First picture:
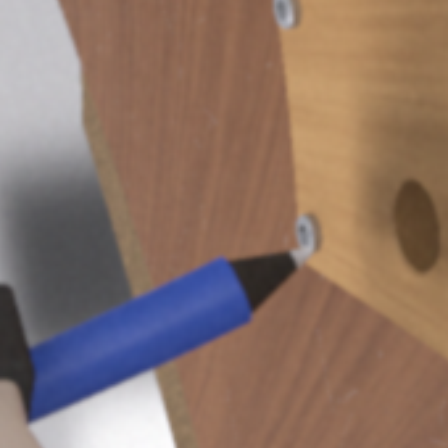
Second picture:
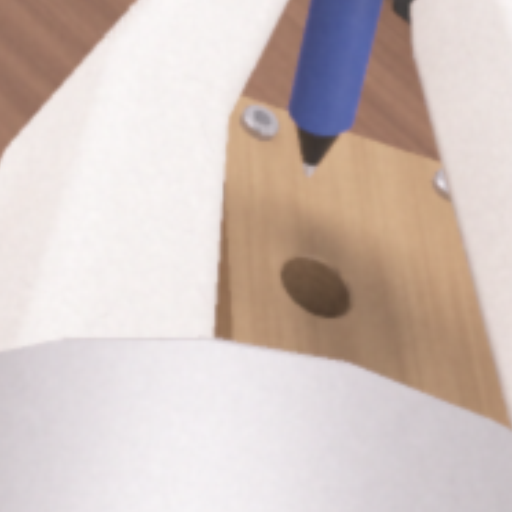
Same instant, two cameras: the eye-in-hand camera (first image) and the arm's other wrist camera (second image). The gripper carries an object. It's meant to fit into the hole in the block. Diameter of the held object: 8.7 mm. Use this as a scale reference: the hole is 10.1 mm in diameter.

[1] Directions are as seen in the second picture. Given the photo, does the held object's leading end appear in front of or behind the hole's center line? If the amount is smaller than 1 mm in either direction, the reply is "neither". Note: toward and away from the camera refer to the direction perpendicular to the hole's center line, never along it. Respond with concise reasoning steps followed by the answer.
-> The second picture: leading end at [307, 174], hole at [317, 285]
The first picture: leading end at [311, 250], hole at [413, 227]
Let g be the gap along the axis, d the offset away from the second picture's camera, and s the offset to the right in the second picture
s ≈ -9.5 mm
In the second picture it looks 11.0 mm out along the axis: 0.77 g + 0.64 d + 0.02 s = 11.0
In the first picture it looks 0.3 mm across the axis (down is positive): -0.74 d - 0.68 s = 0.3
Solving: g = 7.6 mm, d = 8.3 mm
=> behind

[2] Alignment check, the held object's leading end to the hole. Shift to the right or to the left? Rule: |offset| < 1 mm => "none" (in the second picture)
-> right

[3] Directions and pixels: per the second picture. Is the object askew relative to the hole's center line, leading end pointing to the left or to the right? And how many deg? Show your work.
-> Leading end at [307, 174]
20 mm back along its center line: [334, 54]
If it were straight, that would be at [380, 69]
The difference has a component of 46.1 px to the left
At about 8.01 px/mm, that's 46.1 / 8.01 = 5.8 mm
Its back end leans asin(5.8 / 20) = 17° that way, so its leading end points to the right
=> right, 17 degrees

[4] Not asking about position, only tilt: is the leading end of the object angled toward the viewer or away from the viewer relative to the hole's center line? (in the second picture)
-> away
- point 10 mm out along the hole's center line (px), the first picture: [336, 243]
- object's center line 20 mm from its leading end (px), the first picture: [165, 323]
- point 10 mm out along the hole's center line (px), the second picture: [353, 237]
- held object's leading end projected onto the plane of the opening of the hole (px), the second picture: [281, 211]
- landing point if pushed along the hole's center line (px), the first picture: [365, 239]
